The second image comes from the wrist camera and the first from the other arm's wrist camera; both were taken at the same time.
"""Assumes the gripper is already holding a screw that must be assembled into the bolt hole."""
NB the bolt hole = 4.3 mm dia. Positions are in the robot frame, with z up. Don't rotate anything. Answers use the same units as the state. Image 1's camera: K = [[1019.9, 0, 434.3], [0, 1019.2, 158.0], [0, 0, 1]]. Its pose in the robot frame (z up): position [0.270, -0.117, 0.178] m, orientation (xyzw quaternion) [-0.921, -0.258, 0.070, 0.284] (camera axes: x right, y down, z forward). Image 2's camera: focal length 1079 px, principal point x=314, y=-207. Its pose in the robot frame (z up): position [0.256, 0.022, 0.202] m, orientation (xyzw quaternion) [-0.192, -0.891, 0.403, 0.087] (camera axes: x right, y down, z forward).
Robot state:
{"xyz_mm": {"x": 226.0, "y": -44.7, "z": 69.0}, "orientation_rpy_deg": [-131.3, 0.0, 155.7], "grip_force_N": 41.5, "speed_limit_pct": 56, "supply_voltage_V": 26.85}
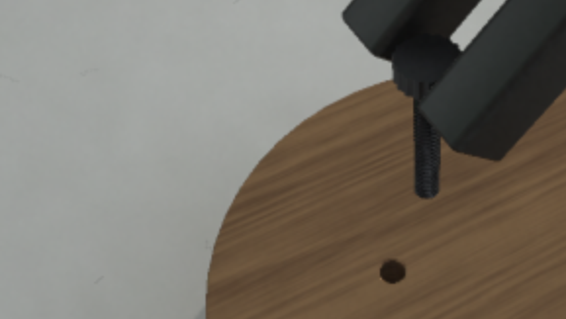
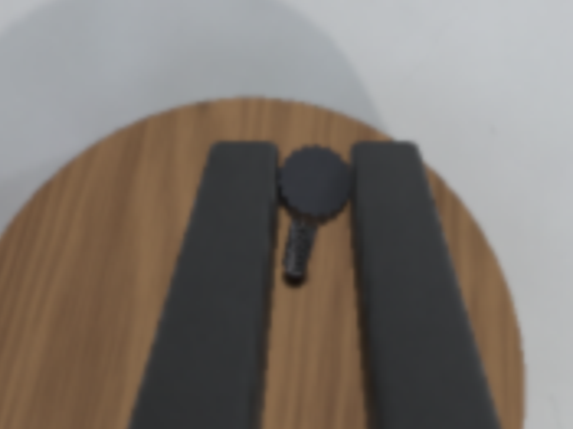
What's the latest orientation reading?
[-131.3, 0.0, 155.7]
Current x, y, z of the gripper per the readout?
{"x": 226.0, "y": -44.7, "z": 69.0}
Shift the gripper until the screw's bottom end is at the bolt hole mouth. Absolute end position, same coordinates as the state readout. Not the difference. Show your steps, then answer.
Now at {"x": 226.0, "y": -44.7, "z": 69.0}
Move by {"x": -2.5, "y": -6.3, "z": -18.5}
x: 226.0 - 2.5 = 223.5
y: -44.7 - 6.3 = -51.0
z: 69.0 - 18.5 = 50.5
Final answer: {"x": 223.5, "y": -51.0, "z": 50.5}
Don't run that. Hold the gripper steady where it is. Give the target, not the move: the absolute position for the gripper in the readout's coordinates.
{"x": 226.0, "y": -44.7, "z": 69.0}
